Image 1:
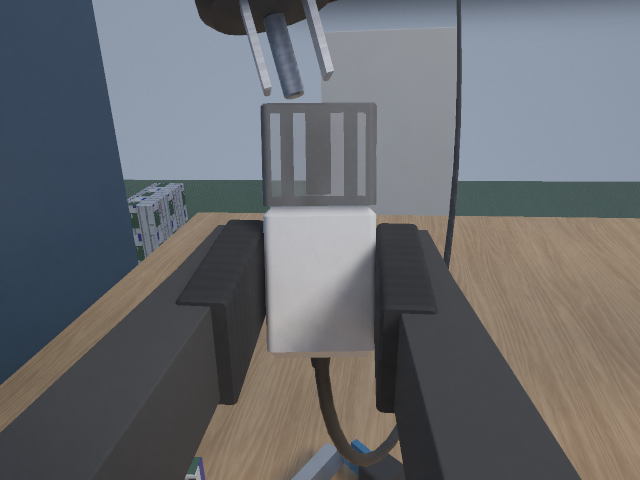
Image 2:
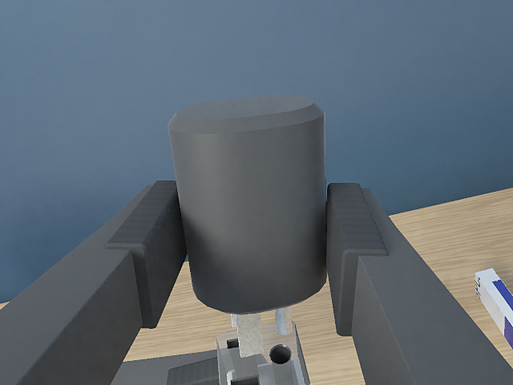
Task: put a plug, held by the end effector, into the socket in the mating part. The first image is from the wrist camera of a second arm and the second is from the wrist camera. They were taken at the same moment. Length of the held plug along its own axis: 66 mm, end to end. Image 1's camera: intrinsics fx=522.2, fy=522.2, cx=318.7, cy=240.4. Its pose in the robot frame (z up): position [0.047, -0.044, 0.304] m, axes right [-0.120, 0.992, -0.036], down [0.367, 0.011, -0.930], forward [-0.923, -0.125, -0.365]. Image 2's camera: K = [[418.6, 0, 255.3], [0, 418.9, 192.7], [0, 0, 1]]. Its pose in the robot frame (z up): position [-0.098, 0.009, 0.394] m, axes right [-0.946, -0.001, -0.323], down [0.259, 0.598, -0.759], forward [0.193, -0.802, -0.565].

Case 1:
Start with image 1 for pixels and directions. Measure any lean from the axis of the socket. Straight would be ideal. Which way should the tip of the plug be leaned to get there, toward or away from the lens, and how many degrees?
Away from the lens, 4°
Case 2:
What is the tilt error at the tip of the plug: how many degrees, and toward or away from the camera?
4° toward the camera
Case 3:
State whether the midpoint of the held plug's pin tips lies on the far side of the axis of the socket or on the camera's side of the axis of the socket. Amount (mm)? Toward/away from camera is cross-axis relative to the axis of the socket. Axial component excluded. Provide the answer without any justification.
2 mm to the far side
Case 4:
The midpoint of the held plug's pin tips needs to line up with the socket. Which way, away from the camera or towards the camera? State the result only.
towards
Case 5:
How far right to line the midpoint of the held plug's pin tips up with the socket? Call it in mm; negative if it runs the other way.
4
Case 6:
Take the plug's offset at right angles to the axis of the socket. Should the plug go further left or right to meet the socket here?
right
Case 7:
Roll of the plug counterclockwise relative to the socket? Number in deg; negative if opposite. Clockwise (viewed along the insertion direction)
6
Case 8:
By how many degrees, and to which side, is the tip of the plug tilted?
15° to the right
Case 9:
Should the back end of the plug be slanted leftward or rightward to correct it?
It should be slanted rightward.
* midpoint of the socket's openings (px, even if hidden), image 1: (318, 108)
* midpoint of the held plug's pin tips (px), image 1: (296, 90)
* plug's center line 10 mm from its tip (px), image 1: (284, 43)
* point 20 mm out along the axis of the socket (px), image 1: (317, 6)
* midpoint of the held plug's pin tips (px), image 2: (264, 335)
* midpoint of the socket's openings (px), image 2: (260, 357)
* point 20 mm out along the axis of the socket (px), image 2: (251, 314)
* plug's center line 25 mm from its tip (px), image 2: (258, 259)
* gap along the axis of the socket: 4 mm
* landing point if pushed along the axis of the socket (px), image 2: (265, 342)
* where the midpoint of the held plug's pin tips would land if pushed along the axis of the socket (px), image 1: (297, 109)
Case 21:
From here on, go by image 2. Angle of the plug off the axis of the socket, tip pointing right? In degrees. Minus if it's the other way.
-4
